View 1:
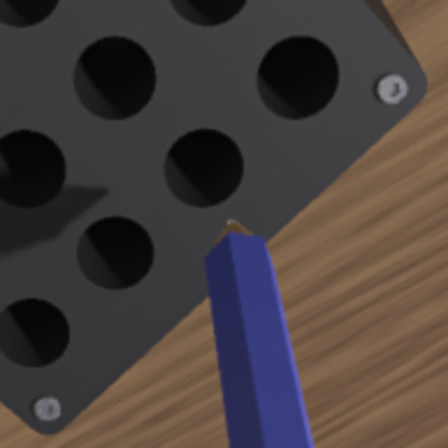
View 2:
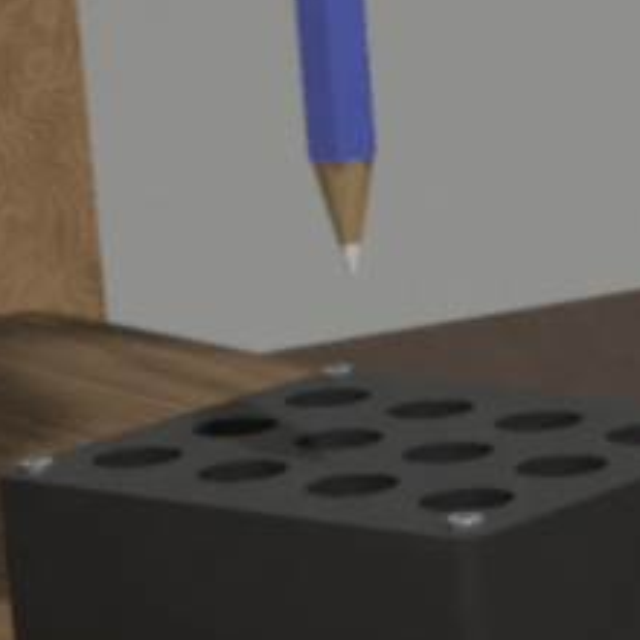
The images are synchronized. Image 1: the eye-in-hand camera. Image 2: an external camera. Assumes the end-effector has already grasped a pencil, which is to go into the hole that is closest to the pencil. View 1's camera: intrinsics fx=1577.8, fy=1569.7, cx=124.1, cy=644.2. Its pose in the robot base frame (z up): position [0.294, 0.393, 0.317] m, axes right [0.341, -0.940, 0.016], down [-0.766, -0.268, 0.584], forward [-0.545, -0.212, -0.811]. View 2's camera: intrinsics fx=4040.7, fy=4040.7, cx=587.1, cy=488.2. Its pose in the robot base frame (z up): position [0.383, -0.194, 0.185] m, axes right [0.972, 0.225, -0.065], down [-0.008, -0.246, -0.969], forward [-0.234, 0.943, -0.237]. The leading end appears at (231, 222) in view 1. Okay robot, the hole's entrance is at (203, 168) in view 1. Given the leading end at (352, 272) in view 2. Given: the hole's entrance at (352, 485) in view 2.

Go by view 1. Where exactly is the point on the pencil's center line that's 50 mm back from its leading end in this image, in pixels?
(257, 364)
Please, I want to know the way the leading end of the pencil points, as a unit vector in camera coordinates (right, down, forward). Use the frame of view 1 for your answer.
[-0.01, -0.59, 0.81]
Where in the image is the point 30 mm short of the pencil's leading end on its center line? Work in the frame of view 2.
(334, 60)
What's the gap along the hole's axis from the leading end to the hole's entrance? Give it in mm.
31.3 mm
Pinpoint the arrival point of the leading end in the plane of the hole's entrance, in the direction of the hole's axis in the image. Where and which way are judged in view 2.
(369, 487)
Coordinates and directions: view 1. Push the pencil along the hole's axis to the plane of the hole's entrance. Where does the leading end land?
(218, 155)
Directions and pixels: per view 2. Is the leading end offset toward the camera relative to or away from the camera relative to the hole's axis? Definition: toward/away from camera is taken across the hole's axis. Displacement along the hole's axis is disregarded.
toward
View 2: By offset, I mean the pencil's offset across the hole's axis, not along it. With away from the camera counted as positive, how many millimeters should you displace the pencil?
2.4 mm
